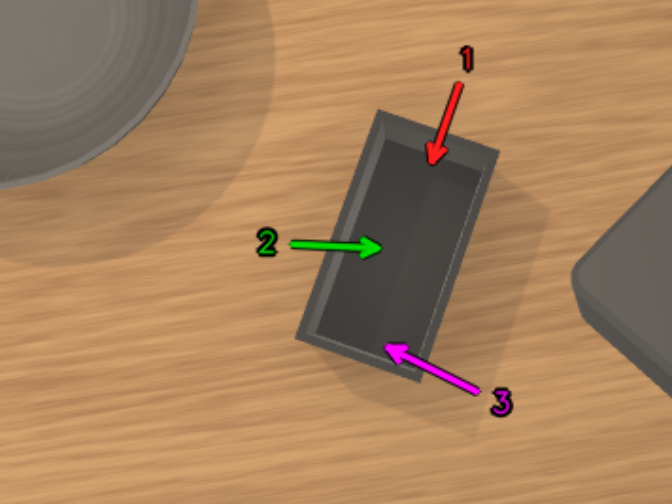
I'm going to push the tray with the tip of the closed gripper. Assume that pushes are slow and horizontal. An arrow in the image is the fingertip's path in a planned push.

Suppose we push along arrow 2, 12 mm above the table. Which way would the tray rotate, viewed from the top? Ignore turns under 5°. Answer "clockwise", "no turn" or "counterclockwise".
no turn
